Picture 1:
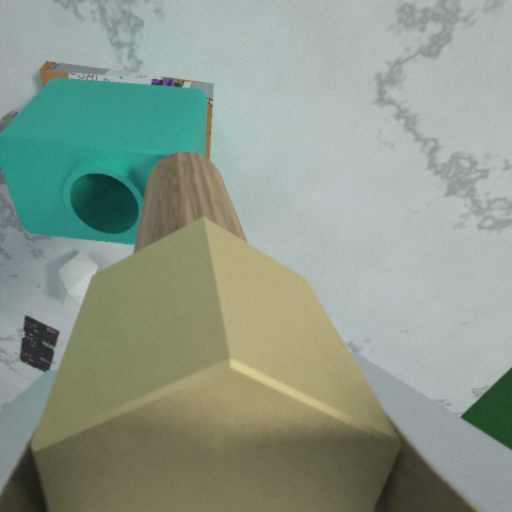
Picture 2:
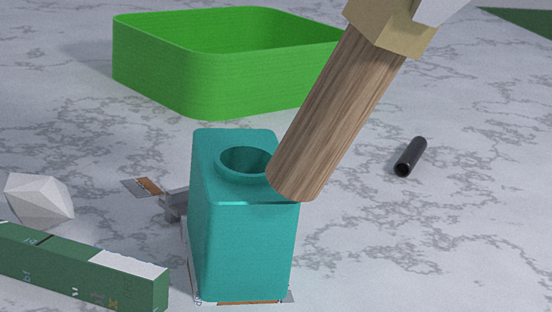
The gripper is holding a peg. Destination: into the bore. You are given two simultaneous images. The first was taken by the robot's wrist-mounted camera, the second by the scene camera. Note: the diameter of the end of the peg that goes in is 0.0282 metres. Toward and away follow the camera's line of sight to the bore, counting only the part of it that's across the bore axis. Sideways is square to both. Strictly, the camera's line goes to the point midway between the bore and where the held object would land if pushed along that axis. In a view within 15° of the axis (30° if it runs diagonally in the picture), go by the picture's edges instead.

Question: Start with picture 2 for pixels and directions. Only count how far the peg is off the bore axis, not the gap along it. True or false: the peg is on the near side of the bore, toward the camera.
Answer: True
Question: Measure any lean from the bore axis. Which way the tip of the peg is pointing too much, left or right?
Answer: It points too much to the left.
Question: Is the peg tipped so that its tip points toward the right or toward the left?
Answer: Its tip points toward the left.
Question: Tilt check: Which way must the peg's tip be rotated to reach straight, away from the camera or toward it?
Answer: The tip must be rotated 6° toward the camera.
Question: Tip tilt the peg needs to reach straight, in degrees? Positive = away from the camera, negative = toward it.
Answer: -6°
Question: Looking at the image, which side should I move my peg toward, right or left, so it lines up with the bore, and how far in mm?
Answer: Left, 22.4 mm
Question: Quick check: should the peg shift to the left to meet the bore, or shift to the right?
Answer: It should shift to the left.
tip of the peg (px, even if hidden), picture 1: [185, 191]
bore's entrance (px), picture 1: [104, 205]
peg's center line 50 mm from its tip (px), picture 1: [189, 243]
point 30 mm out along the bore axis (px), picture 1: [81, 253]
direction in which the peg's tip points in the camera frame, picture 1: [-0.04, -0.54, 0.84]
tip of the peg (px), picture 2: [290, 183]
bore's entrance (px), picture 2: [247, 159]
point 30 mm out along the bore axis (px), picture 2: [253, 107]
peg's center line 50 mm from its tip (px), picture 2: [339, 103]
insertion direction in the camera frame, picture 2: [-0.11, 0.87, 0.48]
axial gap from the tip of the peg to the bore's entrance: 6.4 mm
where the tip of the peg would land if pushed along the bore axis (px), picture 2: [288, 195]
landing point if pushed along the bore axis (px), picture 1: [187, 181]
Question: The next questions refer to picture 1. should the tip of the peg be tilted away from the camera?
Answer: no
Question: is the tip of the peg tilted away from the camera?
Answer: yes
